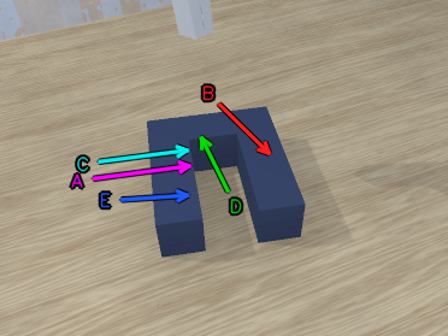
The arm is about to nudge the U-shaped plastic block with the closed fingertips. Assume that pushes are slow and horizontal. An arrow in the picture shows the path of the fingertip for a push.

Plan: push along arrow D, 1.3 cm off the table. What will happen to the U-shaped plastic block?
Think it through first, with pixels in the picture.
The push goes from (227, 190) to (201, 138).
In the picture, it goes mostly up.
The center of mass is at (217, 170).
The push's line passes through the center of mass.
Pushing up, through the center of mass, slides it with almost no turn.
Answer: It slides along with almost no turn.
